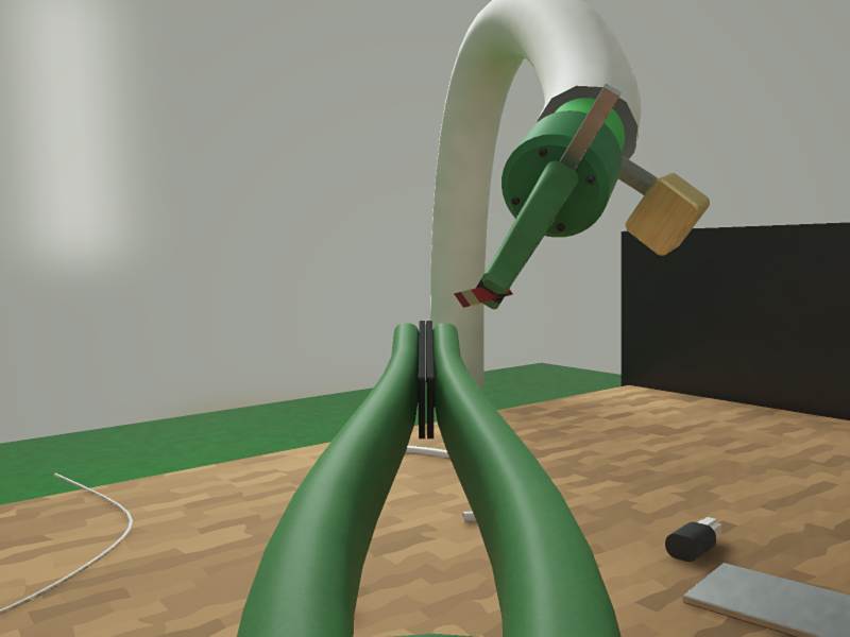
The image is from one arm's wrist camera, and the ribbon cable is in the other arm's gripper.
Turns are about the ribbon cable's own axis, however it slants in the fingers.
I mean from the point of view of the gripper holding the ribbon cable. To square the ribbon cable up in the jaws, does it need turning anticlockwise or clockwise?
Clockwise

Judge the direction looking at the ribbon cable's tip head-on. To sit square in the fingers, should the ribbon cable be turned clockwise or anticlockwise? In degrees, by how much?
Anticlockwise, 8.4 deg
